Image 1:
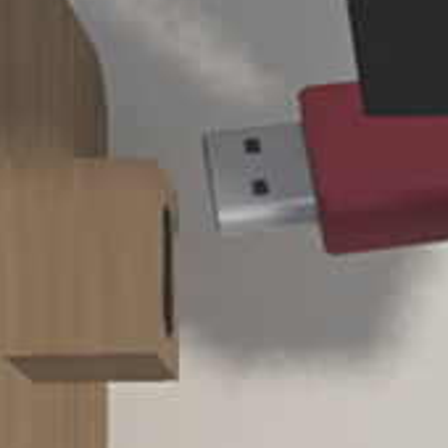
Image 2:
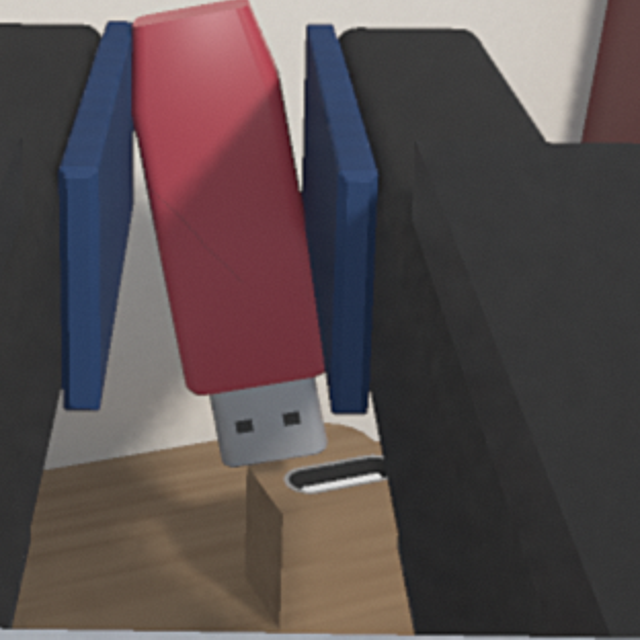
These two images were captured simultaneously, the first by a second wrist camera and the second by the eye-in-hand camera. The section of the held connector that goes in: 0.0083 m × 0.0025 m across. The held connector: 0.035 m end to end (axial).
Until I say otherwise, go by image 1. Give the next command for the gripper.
Tilt the held connector's rear end 6.1° down in the image and 10.1° toward the camera, pivoting on its tip. Roll it 20.3° counterclockwise, as seen from its rear end. Shift the held connector 5.7 mm down in the image and 1.6 mm toward the camera. Then slide it straight in.
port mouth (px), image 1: [167, 271]
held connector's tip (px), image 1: [209, 184]
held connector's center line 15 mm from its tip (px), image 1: [425, 158]
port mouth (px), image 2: [342, 474]
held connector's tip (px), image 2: [275, 455]
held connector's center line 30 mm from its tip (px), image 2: [204, 81]
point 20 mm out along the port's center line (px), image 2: [350, 238]
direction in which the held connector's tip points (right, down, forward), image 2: [0.18, 0.97, 0.17]
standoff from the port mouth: 2.9 mm
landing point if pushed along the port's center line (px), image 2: [274, 489]
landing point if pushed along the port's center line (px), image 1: [166, 185]
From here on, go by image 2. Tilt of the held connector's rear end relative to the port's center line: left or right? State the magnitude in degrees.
left, 11.3°
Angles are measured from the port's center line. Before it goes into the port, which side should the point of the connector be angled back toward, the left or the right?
It should be angled back toward the left.
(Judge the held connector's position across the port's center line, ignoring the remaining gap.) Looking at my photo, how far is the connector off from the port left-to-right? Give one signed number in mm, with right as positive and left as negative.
-5.3 mm
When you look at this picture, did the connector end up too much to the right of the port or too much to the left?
left
